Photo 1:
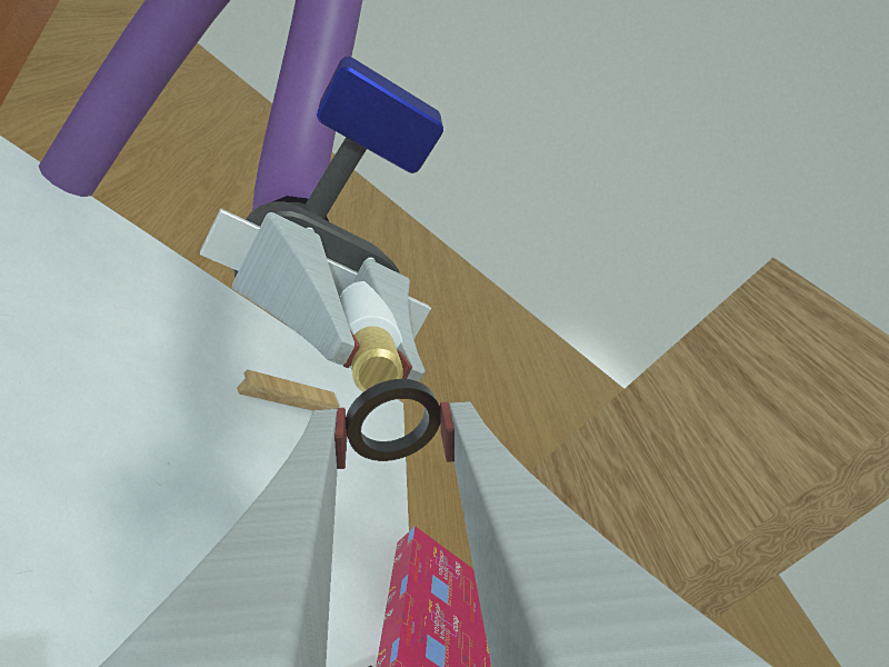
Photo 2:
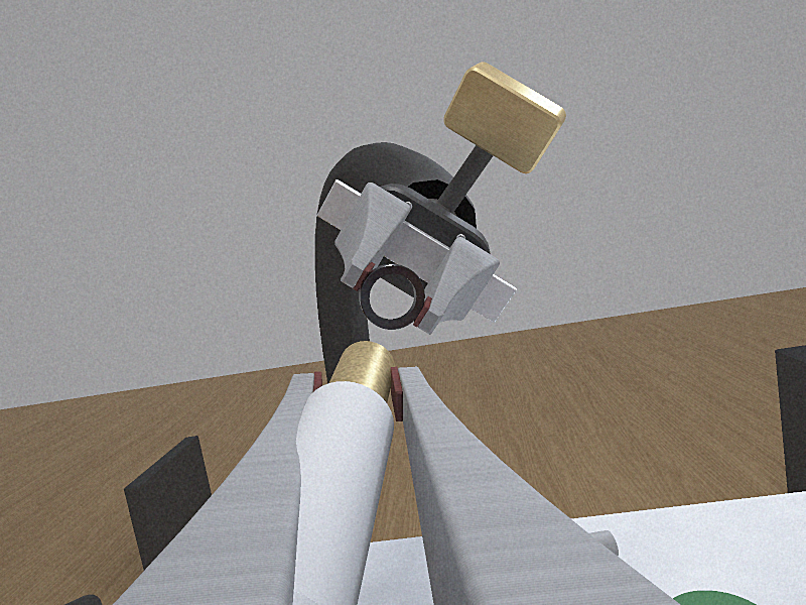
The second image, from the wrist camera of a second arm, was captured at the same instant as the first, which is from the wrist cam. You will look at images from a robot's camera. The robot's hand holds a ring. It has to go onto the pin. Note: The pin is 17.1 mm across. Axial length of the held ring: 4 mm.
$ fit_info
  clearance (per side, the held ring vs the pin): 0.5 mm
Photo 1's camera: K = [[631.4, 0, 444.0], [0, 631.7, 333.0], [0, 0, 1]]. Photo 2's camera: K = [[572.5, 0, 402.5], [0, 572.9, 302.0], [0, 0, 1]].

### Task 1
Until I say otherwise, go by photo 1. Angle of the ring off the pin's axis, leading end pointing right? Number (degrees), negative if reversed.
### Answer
-6
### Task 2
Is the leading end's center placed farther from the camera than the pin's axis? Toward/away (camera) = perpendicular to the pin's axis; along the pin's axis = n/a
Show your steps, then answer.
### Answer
Photo 1: leading end at [391, 415], pin at [378, 374]
Photo 2: leading end at [393, 297], pin at [368, 363]
Let g be the gap along the axis, d the offset away from photo 1's camera, and s the offset to the right in photo 1
s ≈ 1.2 mm
In photo 1 it looks 11.3 mm out along the axis: 0.35 g + 0.94 d - 0.01 s = 11.3
In photo 2 it looks 26.5 mm out along the axis: 0.48 g - 0.82 d + 0.31 s = 26.5
Solving: g = 45.8 mm, d = -5.0 mm
Final answer: No
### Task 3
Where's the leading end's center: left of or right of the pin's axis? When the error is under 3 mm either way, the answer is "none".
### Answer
none
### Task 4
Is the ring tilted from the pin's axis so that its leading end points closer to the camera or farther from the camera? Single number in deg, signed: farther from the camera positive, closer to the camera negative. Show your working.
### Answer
If it were straight, the ring would be seen about 24° from end-on
It's seen about 45° from end-on
Its rear end leans 45 - 24 = 21° farther from the camera, so its leading end points closer to the camera
Final answer: -21
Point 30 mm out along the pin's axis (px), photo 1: [385, 409]
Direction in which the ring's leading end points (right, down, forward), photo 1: [-0.32, -0.56, 0.77]
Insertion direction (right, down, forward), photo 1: [-0.17, -0.28, 0.95]
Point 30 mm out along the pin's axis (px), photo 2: [381, 325]
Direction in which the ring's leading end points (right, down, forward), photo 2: [0.19, 0.16, -0.97]
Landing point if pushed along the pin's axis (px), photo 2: [375, 350]
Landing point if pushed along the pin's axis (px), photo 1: [378, 360]
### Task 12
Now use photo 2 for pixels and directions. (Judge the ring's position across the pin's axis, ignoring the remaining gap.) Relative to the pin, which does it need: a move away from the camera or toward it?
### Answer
away
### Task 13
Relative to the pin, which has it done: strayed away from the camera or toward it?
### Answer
toward
